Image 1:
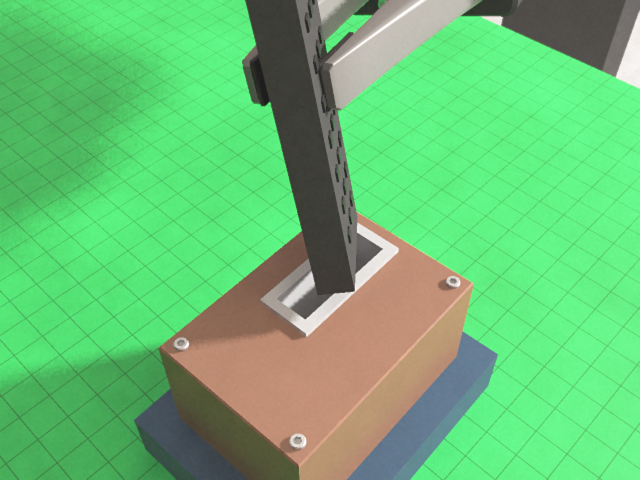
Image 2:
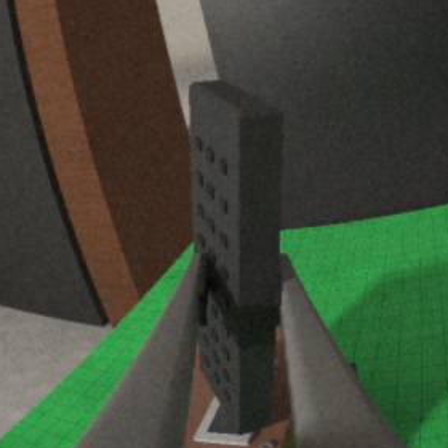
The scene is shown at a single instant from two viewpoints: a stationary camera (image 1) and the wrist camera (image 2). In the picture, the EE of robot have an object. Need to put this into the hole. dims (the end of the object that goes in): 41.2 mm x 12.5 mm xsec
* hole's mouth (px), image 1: (331, 273)
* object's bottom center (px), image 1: (339, 256)
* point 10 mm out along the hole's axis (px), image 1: (331, 254)
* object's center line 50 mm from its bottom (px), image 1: (313, 133)
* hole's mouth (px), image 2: (238, 398)
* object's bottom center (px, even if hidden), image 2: (233, 398)
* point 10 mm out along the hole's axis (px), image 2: (232, 383)
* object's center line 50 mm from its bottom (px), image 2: (231, 313)
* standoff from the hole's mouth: 4.6 mm
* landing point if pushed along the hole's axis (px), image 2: (235, 405)
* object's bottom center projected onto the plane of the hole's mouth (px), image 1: (339, 265)

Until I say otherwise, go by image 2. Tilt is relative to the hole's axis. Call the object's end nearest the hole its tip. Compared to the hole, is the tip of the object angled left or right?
Left.

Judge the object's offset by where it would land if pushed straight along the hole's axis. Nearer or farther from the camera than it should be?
nearer

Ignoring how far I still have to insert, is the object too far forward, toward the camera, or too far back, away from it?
It's too far forward.

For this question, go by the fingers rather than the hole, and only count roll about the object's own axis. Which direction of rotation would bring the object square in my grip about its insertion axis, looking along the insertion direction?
Clockwise

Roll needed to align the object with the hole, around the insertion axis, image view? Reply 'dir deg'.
cw 39

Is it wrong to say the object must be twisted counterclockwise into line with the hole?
Yes

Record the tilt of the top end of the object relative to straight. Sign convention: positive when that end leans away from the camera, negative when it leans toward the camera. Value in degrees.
-8°

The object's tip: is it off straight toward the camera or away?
Away, by 8°.
